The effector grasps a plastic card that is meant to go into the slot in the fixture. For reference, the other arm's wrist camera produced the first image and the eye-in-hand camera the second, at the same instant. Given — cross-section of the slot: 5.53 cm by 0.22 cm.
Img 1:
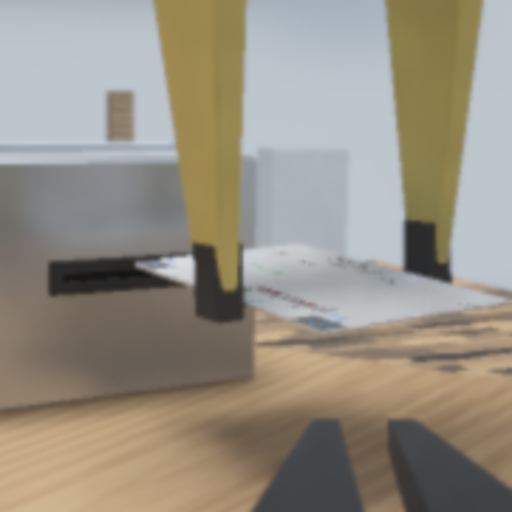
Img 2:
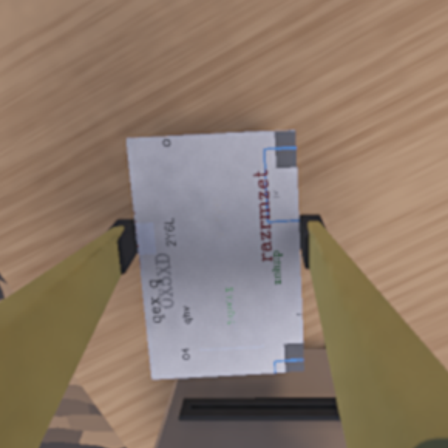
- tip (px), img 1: (220, 254)
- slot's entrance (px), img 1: (152, 272)
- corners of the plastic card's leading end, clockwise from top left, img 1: (139, 261), (294, 244), (294, 247), (139, 265)
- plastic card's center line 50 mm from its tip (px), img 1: (325, 286)
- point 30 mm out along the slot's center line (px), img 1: (201, 286)
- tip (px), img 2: (228, 374)
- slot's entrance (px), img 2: (262, 406)
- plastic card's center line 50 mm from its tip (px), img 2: (218, 241)
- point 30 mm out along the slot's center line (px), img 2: (260, 337)
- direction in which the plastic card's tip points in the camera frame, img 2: [0.05, 0.98, 0.18]
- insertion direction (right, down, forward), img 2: [0.03, 0.97, 0.23]
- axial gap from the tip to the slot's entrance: 20.1 mm
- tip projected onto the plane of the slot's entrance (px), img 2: (230, 421)
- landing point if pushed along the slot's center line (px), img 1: (187, 246)
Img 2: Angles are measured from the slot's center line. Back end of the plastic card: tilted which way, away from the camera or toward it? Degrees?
Away from the camera, 3°
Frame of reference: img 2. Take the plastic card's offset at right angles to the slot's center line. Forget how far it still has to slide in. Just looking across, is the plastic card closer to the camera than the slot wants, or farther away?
closer
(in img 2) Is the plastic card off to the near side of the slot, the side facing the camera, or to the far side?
near
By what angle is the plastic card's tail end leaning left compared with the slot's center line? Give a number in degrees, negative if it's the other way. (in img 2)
1
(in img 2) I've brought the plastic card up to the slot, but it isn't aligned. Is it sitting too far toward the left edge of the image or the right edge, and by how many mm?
The left edge, 12.2 mm
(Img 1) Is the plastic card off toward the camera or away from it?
away
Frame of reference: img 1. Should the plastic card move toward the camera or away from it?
toward
